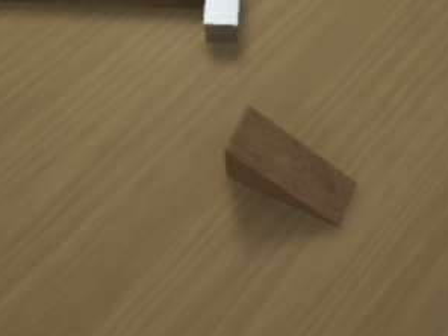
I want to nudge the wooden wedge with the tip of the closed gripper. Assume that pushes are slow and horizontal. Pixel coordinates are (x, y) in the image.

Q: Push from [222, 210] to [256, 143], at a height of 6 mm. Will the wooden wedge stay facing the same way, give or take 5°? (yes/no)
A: no
